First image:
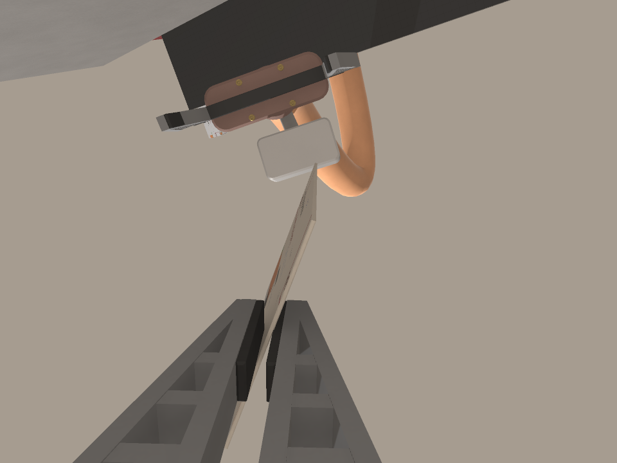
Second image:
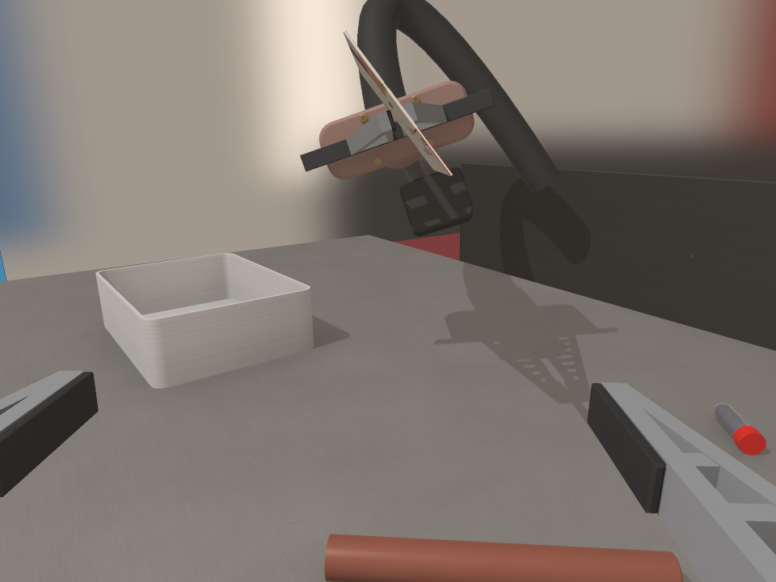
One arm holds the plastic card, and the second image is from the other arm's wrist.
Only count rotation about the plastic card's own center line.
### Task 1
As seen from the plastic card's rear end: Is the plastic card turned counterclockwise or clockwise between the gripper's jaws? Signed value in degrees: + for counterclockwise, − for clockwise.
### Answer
-20
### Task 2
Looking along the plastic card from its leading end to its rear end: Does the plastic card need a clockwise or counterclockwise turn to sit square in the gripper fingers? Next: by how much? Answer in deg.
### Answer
20° clockwise
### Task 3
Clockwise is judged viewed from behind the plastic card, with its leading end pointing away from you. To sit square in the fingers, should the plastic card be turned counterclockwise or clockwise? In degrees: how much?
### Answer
20° counterclockwise
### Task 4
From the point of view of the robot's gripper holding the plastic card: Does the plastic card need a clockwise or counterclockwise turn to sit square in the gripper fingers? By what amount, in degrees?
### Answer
20° counterclockwise
